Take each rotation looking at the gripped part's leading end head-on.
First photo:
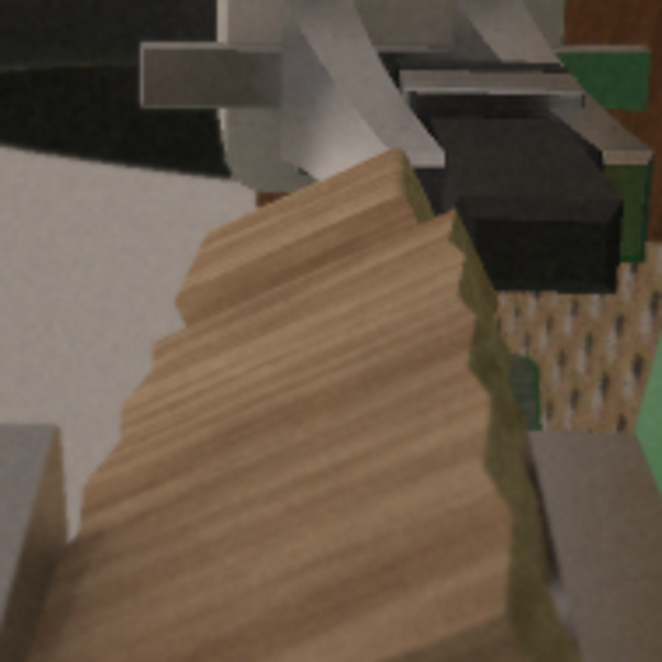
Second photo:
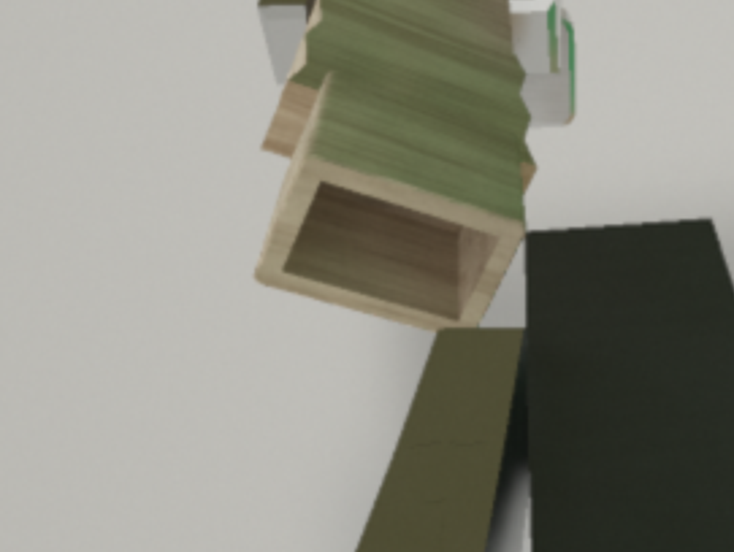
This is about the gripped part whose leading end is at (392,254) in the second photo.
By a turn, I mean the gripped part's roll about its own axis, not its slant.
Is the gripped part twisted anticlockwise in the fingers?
No

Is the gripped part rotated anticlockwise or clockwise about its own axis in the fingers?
Clockwise
